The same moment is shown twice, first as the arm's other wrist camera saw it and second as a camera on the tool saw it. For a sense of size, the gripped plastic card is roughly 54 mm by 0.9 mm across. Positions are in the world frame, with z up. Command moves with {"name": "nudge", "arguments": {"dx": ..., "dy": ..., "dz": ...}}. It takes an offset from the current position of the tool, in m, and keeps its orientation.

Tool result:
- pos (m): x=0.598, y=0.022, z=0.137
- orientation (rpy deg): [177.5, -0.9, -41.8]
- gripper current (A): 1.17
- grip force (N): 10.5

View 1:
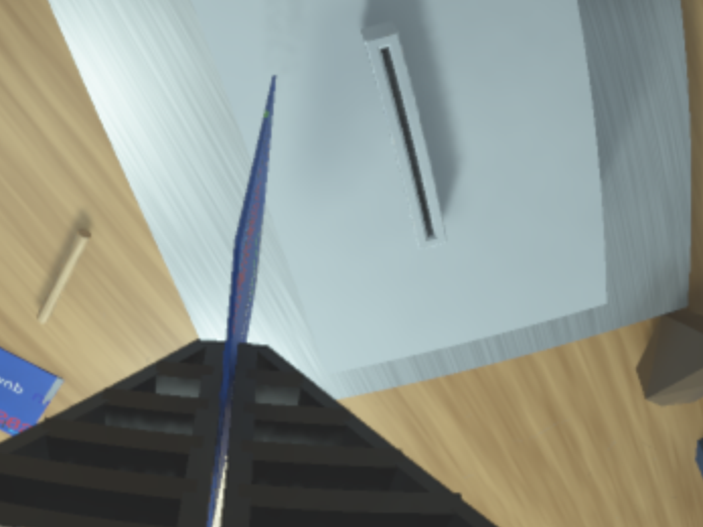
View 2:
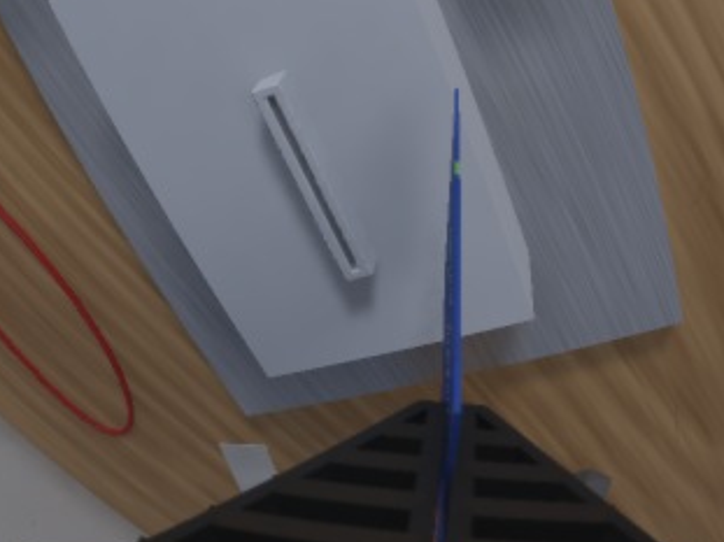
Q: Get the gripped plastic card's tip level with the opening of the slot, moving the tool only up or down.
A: {"name": "nudge", "arguments": {"dx": 0.000, "dy": 0.000, "dz": -0.009}}
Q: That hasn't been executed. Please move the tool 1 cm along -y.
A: {"name": "nudge", "arguments": {"dx": 0.000, "dy": -0.010, "dz": 0.000}}
